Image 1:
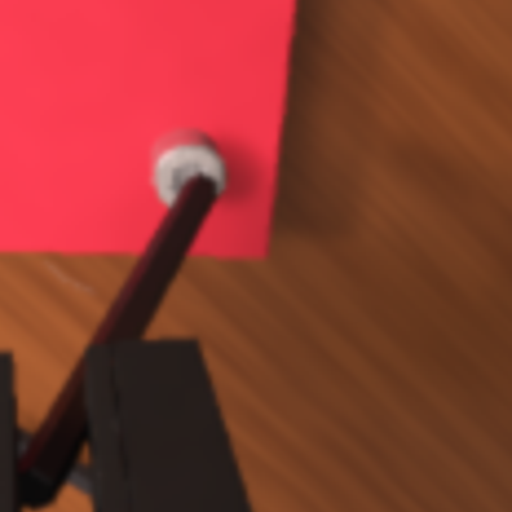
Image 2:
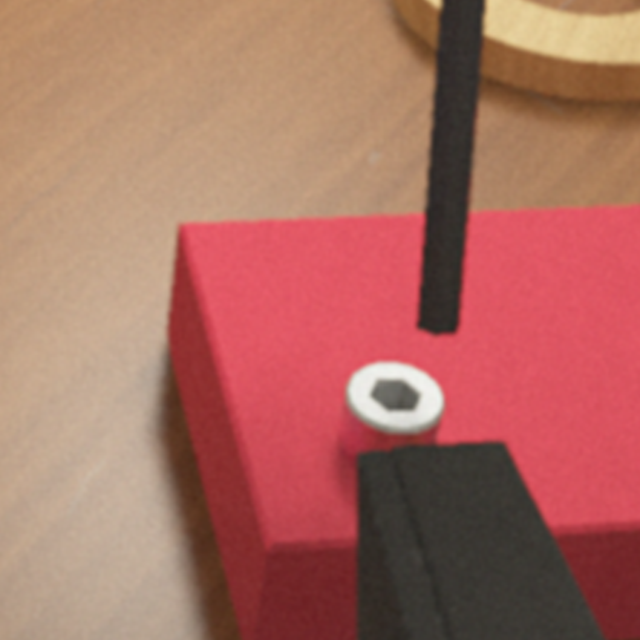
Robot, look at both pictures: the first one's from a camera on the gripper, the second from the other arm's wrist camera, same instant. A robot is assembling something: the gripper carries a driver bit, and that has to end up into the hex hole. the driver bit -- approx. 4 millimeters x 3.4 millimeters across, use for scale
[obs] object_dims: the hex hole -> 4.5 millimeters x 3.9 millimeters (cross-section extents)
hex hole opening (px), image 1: (190, 180)
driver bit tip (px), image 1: (202, 187)
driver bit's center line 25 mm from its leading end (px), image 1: (147, 285)
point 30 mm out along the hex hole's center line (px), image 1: (223, 303)
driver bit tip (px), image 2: (437, 329)
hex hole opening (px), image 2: (395, 394)
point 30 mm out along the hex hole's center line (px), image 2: (456, 101)
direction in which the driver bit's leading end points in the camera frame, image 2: [-0.01, 0.93, 0.36]
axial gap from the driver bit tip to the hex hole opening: 7.4 mm
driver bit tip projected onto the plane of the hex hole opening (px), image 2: (423, 395)
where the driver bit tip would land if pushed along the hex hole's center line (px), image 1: (194, 161)
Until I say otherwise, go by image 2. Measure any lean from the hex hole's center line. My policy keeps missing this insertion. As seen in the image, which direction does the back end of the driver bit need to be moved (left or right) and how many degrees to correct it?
Right, 7 degrees
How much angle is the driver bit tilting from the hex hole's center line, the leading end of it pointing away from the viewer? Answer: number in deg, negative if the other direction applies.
-17
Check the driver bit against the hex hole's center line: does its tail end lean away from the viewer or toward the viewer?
away
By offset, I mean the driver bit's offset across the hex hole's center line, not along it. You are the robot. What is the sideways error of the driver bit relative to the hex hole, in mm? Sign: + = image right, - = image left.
+2.3 mm
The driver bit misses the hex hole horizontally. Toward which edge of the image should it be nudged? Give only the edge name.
left
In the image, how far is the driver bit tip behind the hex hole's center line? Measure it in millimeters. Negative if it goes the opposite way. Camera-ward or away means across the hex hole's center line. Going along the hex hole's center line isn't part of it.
0.6
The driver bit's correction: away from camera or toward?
Toward the camera.
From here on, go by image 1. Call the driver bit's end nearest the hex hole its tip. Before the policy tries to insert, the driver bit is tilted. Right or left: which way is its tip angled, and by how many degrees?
Right, 17 degrees
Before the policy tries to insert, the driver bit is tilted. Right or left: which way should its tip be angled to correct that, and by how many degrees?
Left, 17 degrees
